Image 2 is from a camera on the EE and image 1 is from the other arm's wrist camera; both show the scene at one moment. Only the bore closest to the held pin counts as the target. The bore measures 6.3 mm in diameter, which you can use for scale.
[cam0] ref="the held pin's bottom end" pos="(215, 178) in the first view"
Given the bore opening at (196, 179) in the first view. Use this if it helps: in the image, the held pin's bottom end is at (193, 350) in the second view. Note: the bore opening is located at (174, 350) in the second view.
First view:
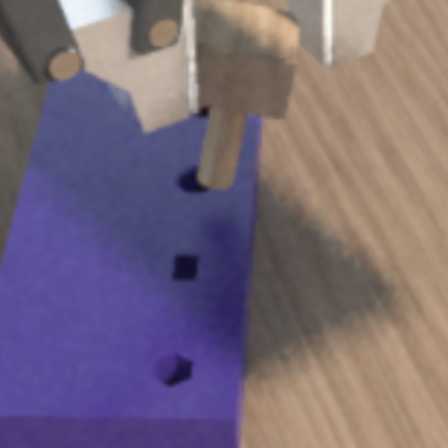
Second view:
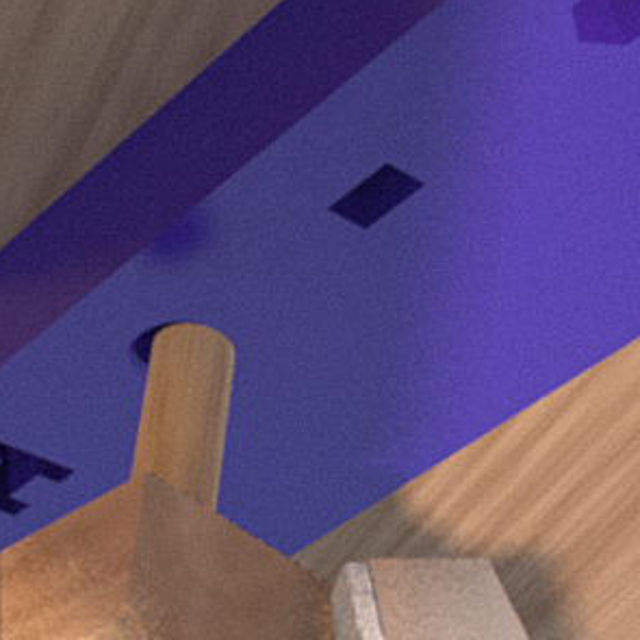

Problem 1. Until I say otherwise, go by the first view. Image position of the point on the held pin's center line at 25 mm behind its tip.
(240, 51)
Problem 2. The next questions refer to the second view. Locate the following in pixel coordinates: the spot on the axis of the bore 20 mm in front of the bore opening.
(205, 580)
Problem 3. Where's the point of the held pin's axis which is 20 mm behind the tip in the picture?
(158, 591)
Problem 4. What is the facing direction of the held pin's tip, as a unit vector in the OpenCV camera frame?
[0.17, -0.69, 0.70]
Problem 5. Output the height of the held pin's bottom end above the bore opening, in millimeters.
5.3 mm
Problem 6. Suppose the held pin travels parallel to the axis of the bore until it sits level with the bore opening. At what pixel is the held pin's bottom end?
(185, 293)
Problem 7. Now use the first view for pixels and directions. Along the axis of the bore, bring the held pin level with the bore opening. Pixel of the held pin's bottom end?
(216, 202)
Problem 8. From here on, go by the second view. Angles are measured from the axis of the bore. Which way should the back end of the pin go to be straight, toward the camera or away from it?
Away from the camera, by 3°.
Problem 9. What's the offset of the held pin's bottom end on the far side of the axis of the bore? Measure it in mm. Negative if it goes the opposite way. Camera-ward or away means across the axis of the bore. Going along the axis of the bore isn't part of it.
-7.0
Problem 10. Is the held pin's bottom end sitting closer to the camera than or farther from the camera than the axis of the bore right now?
closer
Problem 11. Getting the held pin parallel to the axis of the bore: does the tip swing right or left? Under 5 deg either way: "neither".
left
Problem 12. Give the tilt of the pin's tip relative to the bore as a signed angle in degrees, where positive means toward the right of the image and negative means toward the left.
+13°
